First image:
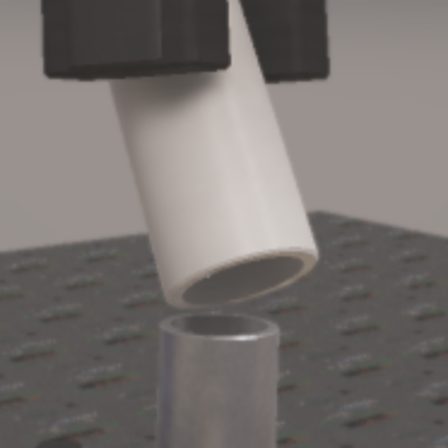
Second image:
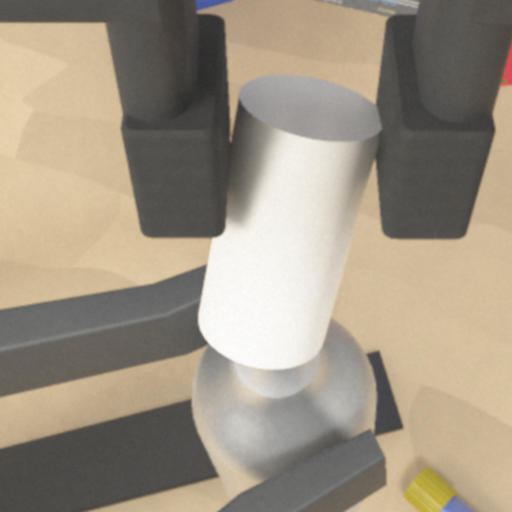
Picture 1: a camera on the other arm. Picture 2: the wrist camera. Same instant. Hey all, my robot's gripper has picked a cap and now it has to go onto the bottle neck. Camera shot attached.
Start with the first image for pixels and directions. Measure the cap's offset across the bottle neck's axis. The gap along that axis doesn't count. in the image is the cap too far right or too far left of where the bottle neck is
too far right

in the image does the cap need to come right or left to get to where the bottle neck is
left

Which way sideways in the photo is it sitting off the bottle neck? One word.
right

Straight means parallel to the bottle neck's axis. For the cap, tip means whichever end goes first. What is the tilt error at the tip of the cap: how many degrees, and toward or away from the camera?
26° toward the camera

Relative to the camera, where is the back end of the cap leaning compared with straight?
Away from the camera

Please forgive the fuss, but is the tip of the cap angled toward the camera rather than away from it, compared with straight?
Yes

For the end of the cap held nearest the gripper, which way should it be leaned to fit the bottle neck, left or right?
right

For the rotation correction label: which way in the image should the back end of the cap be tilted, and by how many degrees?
Right, 18°

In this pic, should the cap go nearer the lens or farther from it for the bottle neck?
Farther

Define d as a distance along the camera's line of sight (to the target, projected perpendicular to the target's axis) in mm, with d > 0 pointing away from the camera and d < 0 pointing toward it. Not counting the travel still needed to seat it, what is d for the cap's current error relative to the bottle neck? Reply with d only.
-1.9

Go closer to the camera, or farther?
Farther.
